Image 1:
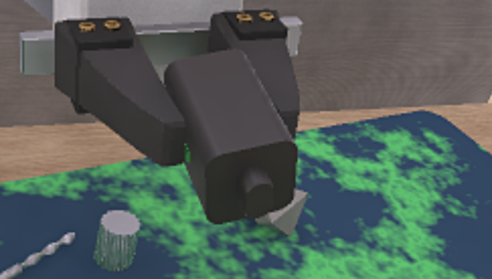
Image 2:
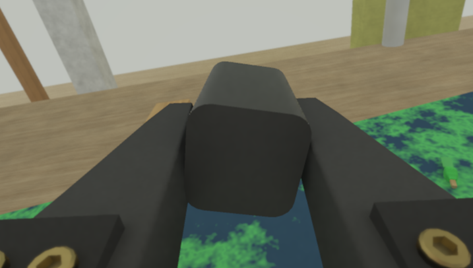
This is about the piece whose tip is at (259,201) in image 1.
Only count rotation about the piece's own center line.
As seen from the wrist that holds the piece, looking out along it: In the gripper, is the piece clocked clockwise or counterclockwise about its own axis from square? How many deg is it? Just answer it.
clockwise, 9.7°
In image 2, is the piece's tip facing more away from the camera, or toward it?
away
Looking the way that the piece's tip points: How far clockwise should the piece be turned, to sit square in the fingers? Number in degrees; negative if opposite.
-9.7
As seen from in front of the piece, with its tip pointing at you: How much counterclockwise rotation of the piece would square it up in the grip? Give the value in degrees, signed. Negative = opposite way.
-9.7
